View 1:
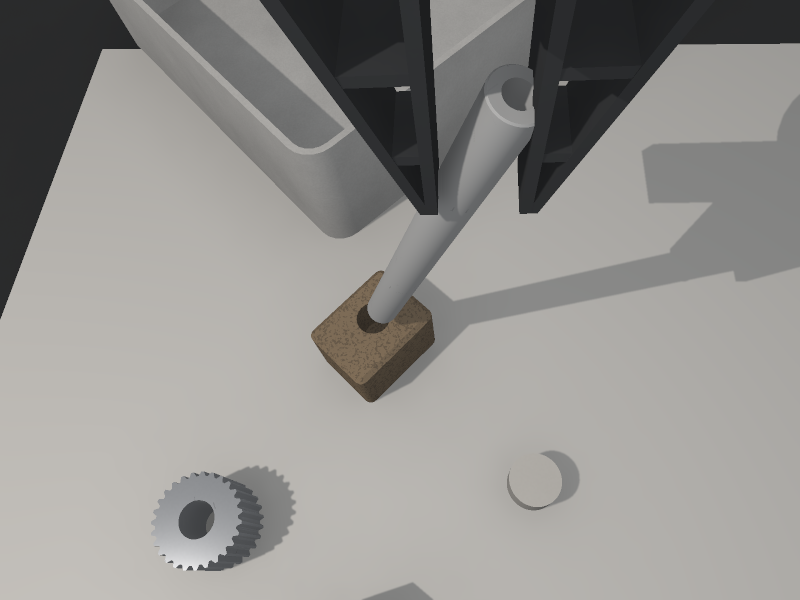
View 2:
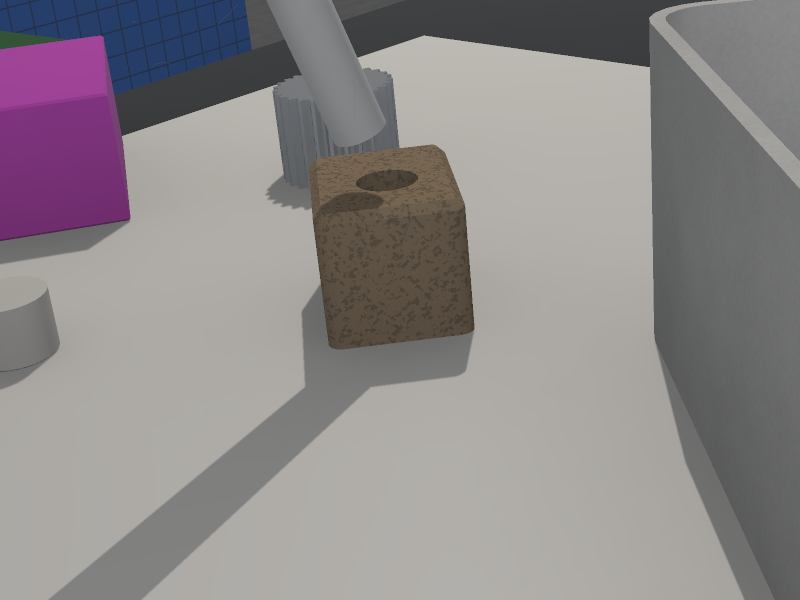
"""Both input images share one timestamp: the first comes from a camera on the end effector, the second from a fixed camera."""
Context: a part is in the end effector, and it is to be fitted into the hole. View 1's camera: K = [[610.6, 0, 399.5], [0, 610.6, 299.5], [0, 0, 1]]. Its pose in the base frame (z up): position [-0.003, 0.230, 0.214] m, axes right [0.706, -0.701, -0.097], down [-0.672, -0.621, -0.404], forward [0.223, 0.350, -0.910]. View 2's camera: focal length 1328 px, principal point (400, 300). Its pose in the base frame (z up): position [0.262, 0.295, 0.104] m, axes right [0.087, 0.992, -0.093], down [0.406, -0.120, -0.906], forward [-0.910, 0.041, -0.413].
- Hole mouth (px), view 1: (373, 318)
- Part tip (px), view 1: (382, 308)
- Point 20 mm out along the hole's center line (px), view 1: (364, 293)
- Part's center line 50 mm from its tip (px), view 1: (414, 258)
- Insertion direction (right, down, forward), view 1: [0.10, 0.40, 0.91]
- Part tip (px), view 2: (359, 131)
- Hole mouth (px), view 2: (386, 180)
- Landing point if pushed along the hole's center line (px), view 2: (366, 187)
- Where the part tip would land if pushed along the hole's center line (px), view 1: (386, 320)

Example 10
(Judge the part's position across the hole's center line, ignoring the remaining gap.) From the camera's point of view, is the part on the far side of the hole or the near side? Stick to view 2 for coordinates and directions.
The near side

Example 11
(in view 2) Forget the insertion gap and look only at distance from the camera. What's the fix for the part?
Move it away from the camera.

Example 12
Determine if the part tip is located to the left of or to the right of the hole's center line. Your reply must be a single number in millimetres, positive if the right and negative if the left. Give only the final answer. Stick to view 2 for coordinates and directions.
-4

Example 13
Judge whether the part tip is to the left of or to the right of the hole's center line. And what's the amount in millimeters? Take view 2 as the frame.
Left, 4 mm

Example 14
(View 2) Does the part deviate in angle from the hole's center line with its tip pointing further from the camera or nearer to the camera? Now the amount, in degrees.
Further, 6°

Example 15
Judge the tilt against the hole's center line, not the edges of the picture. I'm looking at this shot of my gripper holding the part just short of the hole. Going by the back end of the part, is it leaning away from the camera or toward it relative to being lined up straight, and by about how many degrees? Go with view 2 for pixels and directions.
Toward the camera, 6°

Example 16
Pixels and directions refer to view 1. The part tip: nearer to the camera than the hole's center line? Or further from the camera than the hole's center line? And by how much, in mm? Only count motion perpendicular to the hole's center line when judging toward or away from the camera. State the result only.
Nearer, 2 mm

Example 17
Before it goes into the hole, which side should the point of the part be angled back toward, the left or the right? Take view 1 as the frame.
It should be angled back toward the right.

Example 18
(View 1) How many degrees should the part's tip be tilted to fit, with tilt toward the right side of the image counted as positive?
13°
